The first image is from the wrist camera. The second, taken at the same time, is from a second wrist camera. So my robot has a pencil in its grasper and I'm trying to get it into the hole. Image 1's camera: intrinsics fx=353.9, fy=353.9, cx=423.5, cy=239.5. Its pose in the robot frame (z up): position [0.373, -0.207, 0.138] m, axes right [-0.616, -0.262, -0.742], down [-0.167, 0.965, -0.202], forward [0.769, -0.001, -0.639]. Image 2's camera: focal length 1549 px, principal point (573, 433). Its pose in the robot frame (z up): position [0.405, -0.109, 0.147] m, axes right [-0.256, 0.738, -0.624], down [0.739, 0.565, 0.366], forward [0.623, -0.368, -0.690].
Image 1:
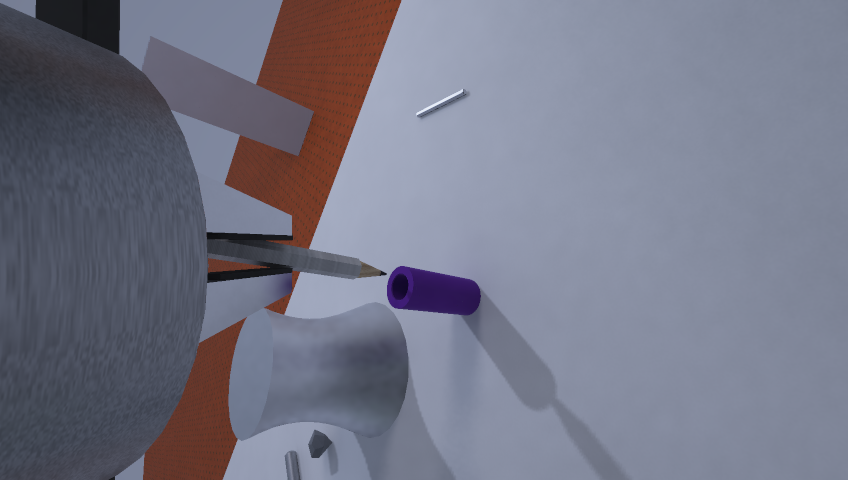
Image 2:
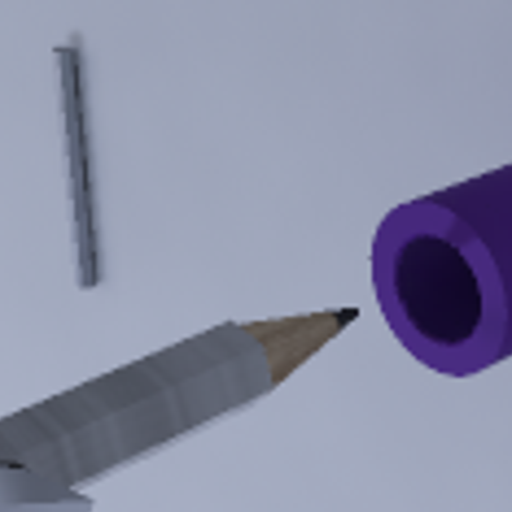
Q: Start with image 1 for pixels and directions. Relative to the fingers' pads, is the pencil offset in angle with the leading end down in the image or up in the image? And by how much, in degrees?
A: Down, 11 deg
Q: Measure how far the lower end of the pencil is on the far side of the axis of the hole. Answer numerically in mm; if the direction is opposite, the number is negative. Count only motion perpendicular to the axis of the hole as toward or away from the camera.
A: 2
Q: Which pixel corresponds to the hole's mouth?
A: (399, 287)
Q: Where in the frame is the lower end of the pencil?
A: (386, 274)
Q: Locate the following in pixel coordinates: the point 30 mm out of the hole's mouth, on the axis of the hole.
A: (337, 277)
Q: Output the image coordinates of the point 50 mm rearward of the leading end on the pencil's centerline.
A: (264, 253)
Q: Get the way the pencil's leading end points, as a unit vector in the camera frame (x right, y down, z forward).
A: [0.76, 0.20, 0.62]
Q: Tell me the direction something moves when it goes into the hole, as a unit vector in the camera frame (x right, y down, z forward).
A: [0.74, 0.20, 0.64]
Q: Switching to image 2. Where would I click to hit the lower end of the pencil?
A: (356, 311)
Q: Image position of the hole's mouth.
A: (436, 290)
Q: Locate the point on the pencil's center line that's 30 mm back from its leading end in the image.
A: (105, 425)
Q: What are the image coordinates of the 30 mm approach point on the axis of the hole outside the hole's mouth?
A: (199, 393)
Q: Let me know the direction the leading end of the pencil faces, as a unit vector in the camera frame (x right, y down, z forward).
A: [0.63, -0.39, 0.68]
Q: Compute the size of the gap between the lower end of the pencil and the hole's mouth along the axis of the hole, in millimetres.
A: 7 mm
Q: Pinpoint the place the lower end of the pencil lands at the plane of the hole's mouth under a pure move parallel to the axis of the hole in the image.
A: (402, 291)
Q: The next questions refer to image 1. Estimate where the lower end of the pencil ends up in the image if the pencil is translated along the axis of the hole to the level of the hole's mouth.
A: (398, 276)
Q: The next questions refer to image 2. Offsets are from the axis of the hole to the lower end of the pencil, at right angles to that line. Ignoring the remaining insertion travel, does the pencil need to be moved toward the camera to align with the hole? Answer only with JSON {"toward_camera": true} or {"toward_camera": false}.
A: {"toward_camera": true}
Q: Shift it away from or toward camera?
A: Toward
